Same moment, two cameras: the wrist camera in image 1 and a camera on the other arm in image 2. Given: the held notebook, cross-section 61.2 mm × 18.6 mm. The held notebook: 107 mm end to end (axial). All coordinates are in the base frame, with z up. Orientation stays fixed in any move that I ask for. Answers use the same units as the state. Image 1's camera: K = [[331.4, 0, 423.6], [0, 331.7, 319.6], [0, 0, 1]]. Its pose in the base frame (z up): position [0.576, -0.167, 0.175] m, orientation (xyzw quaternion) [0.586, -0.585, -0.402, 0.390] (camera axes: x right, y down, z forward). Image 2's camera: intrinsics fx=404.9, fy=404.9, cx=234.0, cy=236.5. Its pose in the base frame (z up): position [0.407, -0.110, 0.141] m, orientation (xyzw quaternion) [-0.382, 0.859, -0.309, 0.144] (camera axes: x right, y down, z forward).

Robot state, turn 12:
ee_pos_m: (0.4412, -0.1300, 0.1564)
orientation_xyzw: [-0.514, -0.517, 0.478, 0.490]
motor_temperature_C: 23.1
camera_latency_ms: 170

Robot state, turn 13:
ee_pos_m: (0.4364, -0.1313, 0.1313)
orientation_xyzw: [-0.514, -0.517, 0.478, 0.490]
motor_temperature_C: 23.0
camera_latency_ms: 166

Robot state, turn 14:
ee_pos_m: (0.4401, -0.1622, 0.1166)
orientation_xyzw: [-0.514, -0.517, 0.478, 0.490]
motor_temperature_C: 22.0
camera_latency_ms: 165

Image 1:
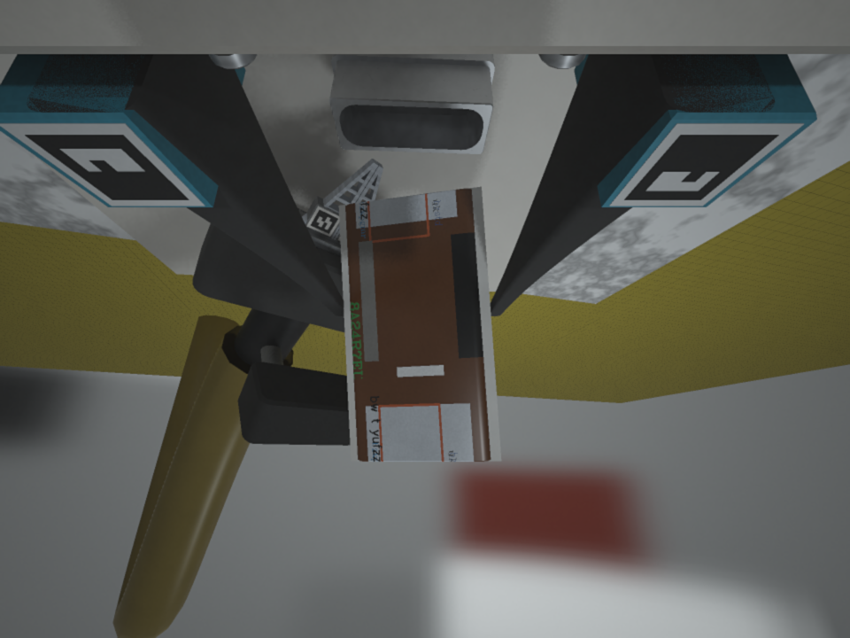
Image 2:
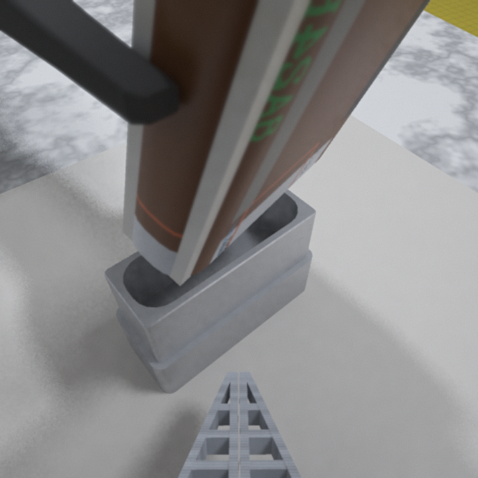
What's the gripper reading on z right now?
0.1166
